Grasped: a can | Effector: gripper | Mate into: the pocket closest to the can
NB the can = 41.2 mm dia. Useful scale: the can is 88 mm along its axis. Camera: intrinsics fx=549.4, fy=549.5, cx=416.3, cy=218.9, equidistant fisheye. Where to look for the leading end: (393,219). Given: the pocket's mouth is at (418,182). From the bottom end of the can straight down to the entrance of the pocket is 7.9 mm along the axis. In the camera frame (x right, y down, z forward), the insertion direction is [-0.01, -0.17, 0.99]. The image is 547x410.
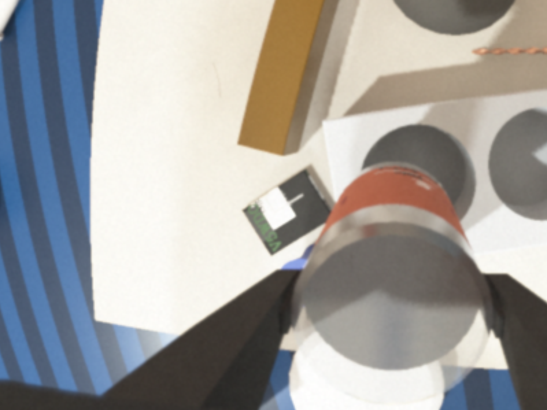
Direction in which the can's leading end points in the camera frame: [-0.04, -0.24, 0.97]
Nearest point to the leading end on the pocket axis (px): (418,184)
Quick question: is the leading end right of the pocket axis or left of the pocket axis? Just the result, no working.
Left
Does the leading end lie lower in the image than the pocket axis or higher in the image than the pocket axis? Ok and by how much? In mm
12.0 mm lower
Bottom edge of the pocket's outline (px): (418,239)
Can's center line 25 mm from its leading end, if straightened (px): (391,232)
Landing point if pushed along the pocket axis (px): (394,215)
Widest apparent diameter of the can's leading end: 105 px
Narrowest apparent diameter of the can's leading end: 102 px
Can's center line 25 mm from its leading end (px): (393,238)
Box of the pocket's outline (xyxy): [359, 123, 476, 239]
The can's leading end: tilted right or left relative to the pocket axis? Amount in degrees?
1 deg left
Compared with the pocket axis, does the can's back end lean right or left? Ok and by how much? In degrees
1 deg right
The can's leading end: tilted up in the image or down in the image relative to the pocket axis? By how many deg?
4 deg up
